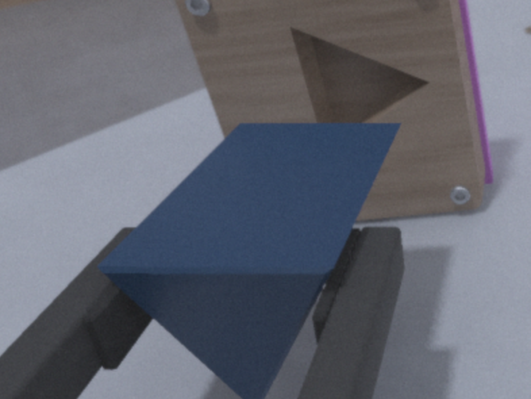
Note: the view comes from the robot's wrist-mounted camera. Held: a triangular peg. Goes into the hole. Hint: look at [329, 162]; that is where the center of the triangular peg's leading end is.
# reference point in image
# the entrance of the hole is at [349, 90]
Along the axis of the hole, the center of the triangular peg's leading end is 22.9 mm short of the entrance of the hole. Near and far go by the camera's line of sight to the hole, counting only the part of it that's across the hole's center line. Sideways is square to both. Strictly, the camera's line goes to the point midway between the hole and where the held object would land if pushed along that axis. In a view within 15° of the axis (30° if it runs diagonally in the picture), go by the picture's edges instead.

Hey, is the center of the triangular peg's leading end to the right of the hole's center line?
Yes
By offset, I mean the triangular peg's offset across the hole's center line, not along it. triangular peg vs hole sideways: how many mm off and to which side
4.4 mm, right
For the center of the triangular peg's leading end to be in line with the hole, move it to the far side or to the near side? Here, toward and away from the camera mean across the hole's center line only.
Near side
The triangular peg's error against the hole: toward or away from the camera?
Away
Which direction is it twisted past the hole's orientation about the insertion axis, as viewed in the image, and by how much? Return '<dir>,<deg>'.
counterclockwise,25
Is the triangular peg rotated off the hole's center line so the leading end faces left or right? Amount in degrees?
Right, 1°
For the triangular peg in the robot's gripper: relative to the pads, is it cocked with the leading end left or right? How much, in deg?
Right, 2°
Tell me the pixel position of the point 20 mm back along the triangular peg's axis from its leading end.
[296, 214]
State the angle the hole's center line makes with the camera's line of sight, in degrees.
27°
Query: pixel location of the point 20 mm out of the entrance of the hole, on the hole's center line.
[326, 126]
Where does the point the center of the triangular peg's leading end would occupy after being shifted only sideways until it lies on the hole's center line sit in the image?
[322, 132]
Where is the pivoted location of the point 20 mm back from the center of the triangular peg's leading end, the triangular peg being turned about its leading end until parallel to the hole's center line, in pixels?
[299, 214]
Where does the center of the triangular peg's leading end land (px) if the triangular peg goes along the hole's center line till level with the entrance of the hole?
[354, 117]
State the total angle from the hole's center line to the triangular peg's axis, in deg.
2°
